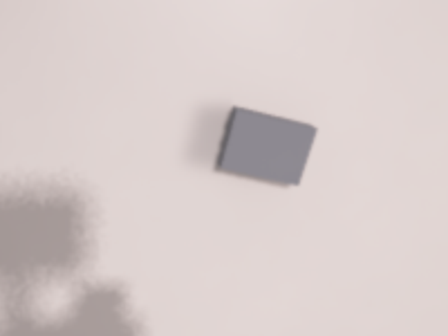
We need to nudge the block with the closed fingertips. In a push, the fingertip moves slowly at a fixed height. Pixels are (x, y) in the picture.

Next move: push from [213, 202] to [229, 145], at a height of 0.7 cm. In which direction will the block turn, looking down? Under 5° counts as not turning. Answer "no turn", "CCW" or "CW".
CW
